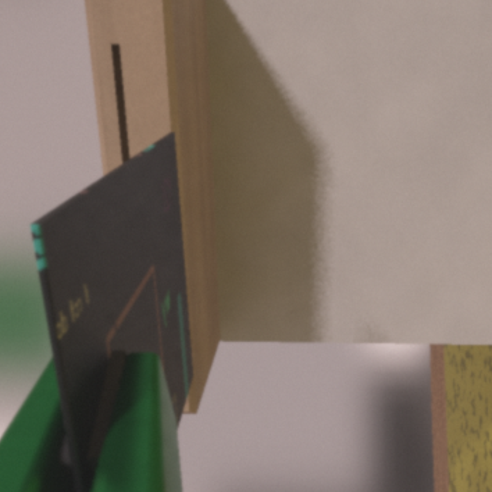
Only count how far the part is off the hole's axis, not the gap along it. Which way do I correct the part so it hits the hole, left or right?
left

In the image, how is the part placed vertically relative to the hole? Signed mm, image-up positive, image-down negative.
-16.0 mm

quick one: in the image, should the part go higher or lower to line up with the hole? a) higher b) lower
a
